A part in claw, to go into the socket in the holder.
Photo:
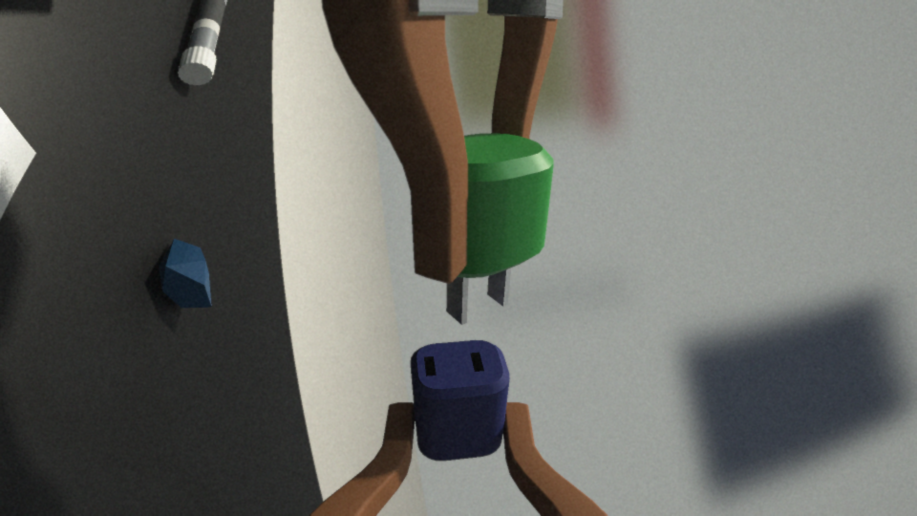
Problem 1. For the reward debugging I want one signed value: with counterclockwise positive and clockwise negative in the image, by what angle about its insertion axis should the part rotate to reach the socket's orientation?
-28°

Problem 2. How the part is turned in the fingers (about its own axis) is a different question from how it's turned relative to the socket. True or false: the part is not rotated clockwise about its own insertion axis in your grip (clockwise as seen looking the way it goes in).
False

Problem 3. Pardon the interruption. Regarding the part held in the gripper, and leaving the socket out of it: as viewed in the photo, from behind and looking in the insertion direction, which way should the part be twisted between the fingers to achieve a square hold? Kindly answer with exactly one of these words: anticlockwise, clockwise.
anticlockwise

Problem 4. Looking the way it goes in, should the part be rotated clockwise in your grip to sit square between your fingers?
No

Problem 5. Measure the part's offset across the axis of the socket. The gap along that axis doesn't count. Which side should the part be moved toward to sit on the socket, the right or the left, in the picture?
left

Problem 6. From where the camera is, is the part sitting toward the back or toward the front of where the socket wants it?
back

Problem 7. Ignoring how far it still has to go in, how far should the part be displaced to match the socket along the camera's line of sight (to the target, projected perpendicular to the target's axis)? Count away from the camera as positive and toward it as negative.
-1 mm

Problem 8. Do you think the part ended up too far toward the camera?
No
